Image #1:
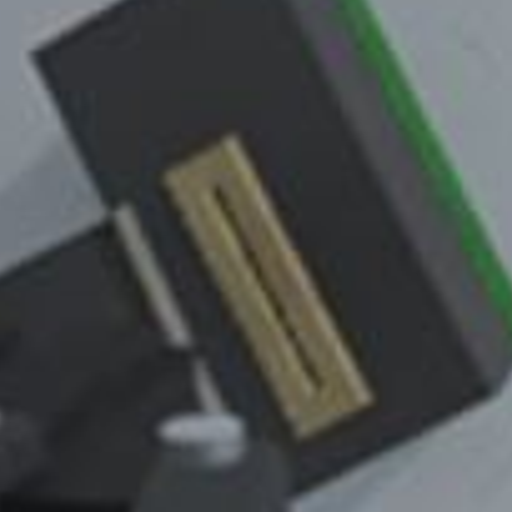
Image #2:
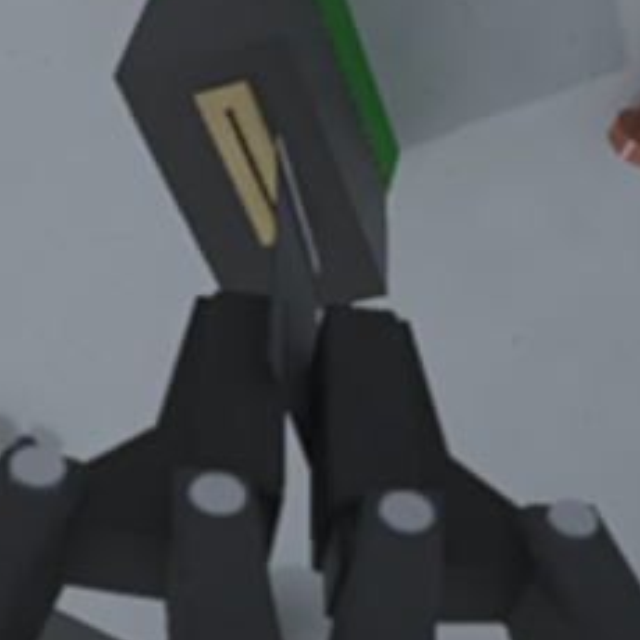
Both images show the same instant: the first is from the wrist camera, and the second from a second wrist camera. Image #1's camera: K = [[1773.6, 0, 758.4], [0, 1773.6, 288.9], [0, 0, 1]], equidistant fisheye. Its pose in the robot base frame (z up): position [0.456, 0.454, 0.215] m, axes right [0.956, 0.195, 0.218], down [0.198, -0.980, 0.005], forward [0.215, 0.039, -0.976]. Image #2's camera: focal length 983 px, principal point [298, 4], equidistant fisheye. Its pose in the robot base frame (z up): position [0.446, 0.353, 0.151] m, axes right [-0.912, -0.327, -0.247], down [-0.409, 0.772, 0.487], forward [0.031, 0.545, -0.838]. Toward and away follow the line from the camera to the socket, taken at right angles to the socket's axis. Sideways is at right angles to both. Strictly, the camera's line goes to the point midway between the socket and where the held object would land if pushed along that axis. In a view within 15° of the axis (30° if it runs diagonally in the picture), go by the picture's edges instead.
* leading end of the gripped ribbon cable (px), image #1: [174, 312]
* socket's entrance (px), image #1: [263, 287]
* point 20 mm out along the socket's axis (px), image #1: [209, 310]
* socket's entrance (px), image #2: [254, 170]
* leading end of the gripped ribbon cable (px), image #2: [298, 201]
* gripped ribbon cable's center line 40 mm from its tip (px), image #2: [297, 396]
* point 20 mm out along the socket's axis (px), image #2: [239, 259]
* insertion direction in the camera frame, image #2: [0.06, -0.44, 0.89]
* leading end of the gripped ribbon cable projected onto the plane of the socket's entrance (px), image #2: [301, 169]
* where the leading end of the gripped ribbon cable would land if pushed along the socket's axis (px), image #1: [196, 303]
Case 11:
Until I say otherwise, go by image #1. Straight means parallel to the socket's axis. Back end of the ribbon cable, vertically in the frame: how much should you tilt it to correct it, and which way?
5°, up
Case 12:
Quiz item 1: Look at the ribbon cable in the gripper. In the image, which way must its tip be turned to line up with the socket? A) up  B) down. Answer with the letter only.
B
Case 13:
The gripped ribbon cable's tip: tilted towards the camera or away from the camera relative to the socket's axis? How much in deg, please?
towards, 5 deg
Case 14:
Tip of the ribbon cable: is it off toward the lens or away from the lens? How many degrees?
Toward the lens, 5°
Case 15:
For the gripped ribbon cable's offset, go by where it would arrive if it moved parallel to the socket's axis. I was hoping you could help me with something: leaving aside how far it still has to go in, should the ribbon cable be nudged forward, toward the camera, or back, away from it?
forward
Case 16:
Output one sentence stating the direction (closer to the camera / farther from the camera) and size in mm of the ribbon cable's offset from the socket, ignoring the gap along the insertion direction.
The ribbon cable is 6.8 mm farther from the camera.
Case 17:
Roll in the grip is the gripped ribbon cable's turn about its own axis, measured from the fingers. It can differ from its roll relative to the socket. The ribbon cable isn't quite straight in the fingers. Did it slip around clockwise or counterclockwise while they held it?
It slipped around counterclockwise, 23 degrees.
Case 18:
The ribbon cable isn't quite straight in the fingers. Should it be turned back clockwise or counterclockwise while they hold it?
It should be turned back clockwise, 23 degrees.
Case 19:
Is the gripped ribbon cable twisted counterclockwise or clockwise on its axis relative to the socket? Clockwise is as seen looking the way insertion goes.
clockwise
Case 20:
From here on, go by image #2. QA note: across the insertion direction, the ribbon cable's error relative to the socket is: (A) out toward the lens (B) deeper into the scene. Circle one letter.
A
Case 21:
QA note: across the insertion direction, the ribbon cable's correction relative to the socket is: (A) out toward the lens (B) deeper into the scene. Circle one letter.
B
